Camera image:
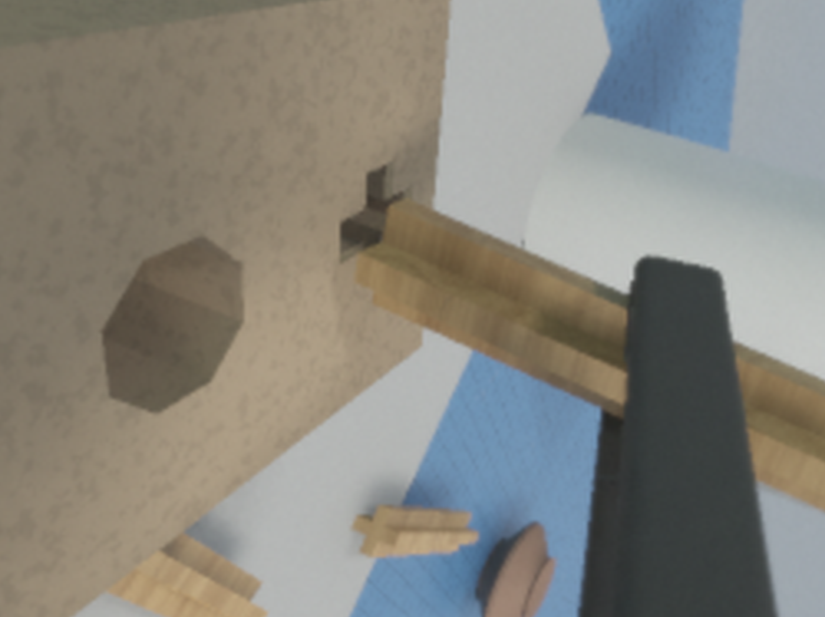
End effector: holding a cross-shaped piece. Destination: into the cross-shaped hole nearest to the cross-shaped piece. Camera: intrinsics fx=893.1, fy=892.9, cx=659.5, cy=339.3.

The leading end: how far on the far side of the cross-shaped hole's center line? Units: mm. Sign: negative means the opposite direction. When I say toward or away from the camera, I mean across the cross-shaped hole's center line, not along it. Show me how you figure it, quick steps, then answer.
Leading end at (389, 251), cross-shaped hole at (377, 223)
Gap along the axis ≈ 4.2 mm
Pushed straight in, it lands at (361, 241)
Its miss has a component of 9.5 px nearer to the camera
Scale that way ≈ 3.98 px/mm
Offset = 9.5 / 3.98 = 2.4 mm
=> -2.4
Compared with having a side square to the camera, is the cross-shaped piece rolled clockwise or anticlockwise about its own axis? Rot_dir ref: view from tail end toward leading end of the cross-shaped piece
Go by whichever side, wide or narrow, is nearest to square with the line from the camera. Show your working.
Across its leading end, its midline runs from (380, 298) to (398, 201)
Square to the camera, that would run from (366, 301) to (412, 202)
So it's rolled about 29° anticlockwise
=> Anticlockwise
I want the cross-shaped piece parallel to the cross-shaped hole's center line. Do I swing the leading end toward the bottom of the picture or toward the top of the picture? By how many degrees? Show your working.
Leading end at (389, 251)
50 mm back along its center line: (741, 408)
If it were straight, that would be at (750, 381)
The difference has a component of 29.1 px toward the bottom of the picture
At about 8.26 px/mm, that's 29.1 / 8.26 = 3.5 mm
Its tail end leans asin(3.5 / 50) = 4° that way, so its leading end points toward the top of the picture
=> 4 deg down
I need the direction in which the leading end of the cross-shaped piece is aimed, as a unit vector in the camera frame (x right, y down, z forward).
[-0.90, -0.40, 0.15]
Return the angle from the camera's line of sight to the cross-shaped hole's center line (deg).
60
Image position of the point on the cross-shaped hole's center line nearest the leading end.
(405, 232)
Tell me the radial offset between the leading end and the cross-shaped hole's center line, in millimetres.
3.9
